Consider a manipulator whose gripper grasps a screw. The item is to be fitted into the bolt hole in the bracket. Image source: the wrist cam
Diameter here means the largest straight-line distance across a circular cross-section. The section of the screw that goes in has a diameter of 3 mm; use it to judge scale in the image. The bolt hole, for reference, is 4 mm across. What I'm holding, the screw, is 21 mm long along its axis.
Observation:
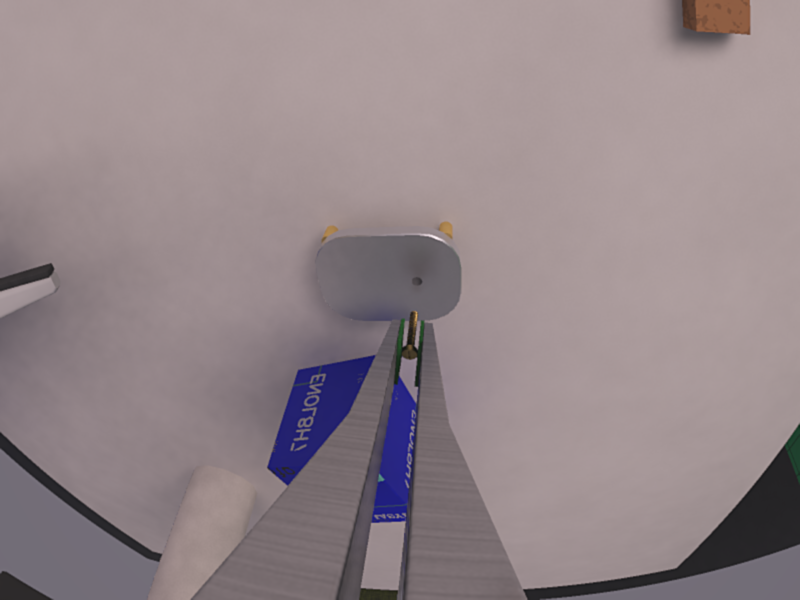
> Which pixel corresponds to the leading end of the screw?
(414, 313)
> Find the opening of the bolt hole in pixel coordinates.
(416, 281)
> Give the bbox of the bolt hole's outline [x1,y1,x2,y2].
[411, 277, 422, 285]
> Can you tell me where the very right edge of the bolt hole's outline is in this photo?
(422, 282)
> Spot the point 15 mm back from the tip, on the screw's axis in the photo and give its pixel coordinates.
(410, 342)
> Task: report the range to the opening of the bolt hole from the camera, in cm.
16.6 cm
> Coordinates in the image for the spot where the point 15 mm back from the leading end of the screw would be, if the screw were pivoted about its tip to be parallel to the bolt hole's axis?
(410, 342)
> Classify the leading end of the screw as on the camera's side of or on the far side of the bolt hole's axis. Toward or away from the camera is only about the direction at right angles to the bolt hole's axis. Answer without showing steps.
Far side
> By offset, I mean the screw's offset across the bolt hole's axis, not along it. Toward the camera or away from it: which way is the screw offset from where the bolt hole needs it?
Away
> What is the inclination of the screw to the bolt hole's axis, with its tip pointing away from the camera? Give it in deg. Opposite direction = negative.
0
